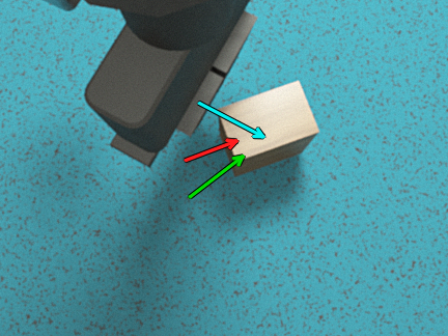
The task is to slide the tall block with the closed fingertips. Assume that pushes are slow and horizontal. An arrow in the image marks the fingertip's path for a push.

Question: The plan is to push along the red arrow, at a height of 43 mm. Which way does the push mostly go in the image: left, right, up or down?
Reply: right

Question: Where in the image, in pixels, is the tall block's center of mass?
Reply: (263, 133)

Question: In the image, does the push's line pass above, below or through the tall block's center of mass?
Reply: Through it

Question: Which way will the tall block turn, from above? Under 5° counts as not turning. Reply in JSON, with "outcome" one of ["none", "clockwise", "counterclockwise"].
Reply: {"outcome": "none"}
